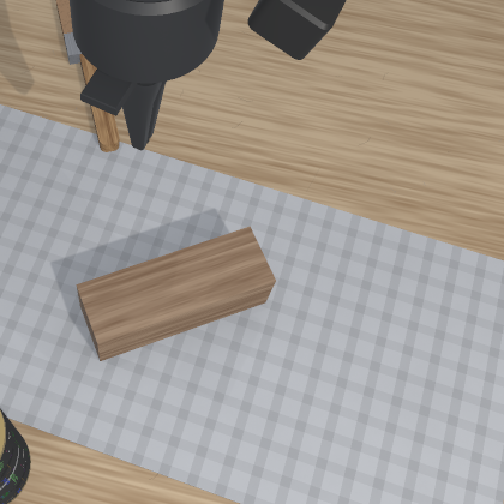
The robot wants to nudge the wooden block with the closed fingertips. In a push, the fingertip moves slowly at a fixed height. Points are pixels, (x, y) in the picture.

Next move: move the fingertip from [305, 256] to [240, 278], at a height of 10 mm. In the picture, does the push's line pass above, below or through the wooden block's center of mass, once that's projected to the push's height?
Through it

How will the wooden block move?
It slides along with almost no turn.
